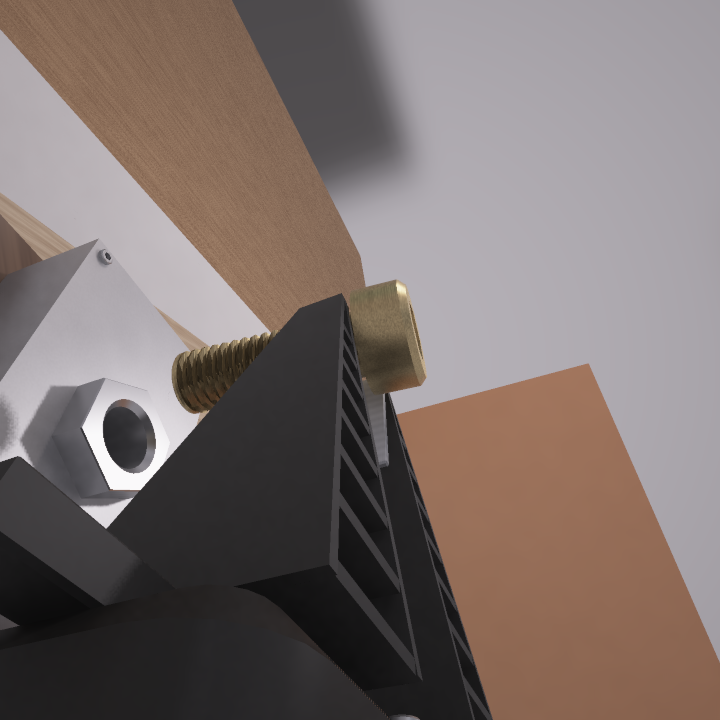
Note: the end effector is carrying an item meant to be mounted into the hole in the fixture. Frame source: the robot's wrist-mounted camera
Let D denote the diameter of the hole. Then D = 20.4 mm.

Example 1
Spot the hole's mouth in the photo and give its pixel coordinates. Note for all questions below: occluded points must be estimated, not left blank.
[131, 435]
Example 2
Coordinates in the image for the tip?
[188, 383]
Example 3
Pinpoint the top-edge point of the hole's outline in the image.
[121, 405]
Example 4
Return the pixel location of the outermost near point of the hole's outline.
[109, 443]
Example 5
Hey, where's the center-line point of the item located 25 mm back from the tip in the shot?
[263, 366]
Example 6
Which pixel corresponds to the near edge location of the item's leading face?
[173, 387]
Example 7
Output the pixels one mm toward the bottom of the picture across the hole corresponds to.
3.1
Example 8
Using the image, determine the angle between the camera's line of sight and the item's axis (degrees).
62
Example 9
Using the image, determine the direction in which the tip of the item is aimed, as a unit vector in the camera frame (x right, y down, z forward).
[-0.96, 0.22, 0.17]
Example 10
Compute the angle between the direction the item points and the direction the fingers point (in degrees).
90
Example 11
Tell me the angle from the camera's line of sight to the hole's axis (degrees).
53
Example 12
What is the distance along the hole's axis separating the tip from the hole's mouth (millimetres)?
25
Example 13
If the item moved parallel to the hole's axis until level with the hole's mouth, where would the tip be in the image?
[119, 404]
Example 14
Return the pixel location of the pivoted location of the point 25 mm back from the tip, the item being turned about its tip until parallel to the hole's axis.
[261, 361]
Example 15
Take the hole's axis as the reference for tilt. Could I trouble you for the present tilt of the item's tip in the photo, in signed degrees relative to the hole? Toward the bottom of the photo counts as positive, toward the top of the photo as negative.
-4°
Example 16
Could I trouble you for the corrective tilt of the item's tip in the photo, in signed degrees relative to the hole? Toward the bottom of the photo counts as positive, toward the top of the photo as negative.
+4°
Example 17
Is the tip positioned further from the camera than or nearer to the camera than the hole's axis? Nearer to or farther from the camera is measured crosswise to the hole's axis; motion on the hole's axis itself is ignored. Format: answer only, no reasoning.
nearer
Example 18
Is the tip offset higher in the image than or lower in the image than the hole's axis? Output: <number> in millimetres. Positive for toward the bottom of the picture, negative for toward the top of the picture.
-11
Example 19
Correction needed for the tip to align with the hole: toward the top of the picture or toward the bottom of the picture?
down
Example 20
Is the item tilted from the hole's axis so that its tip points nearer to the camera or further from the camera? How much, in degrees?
2 degrees nearer
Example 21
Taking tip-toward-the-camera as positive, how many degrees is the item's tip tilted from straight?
2 degrees
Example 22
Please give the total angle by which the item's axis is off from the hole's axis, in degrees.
5
